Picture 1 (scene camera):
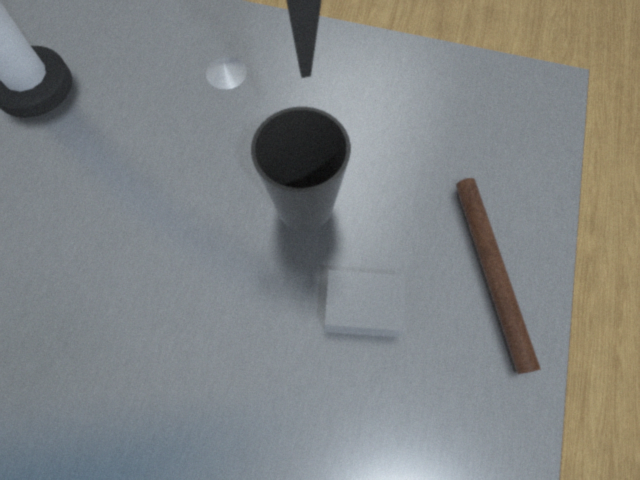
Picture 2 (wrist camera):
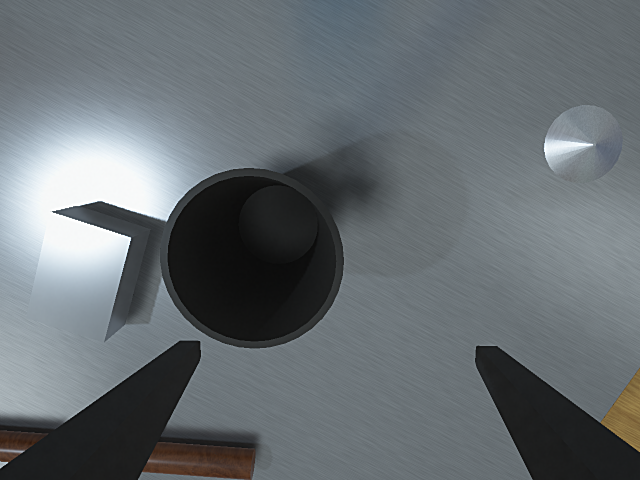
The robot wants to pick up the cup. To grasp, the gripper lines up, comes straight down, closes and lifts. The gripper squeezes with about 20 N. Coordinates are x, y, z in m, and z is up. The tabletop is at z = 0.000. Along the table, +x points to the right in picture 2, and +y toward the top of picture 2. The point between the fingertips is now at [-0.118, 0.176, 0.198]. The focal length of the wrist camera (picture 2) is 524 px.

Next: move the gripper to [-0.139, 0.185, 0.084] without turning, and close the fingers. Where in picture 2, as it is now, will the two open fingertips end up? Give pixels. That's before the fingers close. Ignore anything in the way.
[216, 242] and [374, 244]

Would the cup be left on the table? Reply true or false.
false

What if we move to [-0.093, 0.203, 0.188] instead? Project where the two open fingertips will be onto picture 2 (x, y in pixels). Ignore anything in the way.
[288, 251] and [557, 254]

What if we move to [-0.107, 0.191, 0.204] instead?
[231, 305] and [524, 310]
